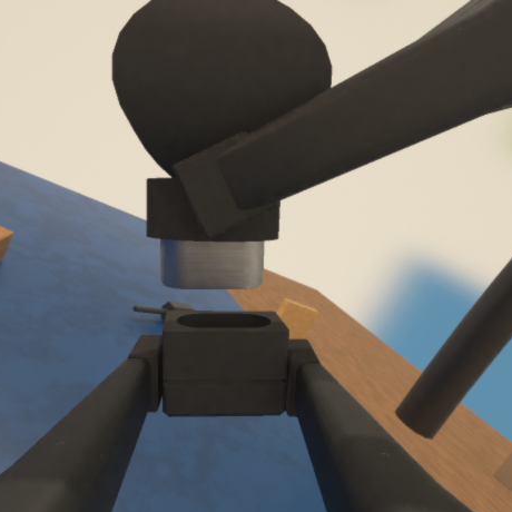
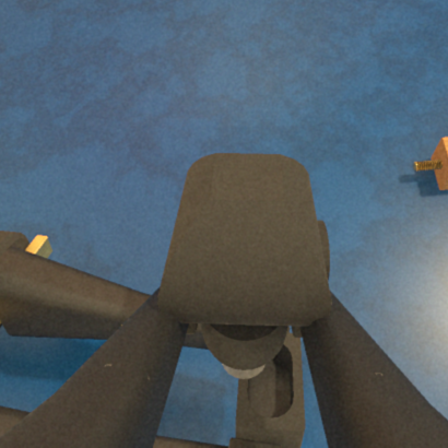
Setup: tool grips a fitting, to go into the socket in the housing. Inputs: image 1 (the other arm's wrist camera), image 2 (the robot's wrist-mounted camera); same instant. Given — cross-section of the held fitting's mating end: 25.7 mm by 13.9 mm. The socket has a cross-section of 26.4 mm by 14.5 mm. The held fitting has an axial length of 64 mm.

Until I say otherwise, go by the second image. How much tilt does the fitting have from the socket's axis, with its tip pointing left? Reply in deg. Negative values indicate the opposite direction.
0
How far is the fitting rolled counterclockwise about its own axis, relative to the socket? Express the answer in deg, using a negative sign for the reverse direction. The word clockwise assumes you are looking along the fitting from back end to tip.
2
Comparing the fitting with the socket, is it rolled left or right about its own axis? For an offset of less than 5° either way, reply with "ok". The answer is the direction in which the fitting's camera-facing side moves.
ok
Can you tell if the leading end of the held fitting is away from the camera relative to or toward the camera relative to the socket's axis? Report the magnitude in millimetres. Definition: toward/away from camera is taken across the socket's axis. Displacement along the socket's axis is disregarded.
away, 3.7 mm
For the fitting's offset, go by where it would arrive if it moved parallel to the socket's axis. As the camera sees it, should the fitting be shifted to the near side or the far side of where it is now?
the near side
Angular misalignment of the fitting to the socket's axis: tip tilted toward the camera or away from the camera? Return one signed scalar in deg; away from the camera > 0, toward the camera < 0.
0
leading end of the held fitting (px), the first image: (211, 284)
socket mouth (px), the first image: (223, 320)
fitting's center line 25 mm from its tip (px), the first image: (214, 182)
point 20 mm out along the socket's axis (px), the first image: (225, 248)
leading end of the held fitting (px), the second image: (244, 341)
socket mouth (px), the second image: (270, 375)
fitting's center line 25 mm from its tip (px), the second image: (245, 290)
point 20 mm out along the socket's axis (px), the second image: (274, 339)
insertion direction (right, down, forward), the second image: [-0.02, 0.81, 0.59]
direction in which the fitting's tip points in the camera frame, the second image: [-0.01, 0.81, 0.59]
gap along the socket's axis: 12.0 mm
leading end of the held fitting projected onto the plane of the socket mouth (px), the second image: (243, 362)
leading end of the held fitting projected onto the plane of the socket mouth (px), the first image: (211, 330)
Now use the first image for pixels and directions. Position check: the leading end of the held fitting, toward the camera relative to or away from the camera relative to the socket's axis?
toward
